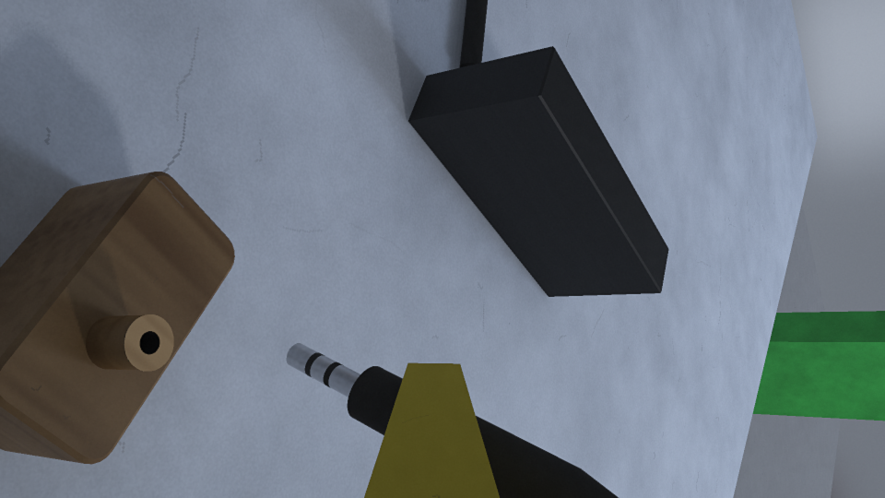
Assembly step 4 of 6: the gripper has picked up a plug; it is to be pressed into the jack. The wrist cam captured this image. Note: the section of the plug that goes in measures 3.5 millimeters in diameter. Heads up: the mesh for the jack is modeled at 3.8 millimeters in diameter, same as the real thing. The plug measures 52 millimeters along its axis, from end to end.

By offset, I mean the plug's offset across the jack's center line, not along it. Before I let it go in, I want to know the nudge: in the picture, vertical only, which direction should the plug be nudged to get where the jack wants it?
Up

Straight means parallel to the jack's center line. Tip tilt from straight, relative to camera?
4.8° toward the camera.

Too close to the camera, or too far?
Too far.

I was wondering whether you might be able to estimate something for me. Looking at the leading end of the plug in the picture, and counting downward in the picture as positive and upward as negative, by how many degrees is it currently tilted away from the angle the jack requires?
-21.2°

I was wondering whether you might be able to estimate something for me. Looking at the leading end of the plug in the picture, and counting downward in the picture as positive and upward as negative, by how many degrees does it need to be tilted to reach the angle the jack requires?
+21.2°

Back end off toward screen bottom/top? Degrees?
Toward screen bottom, 21.2°
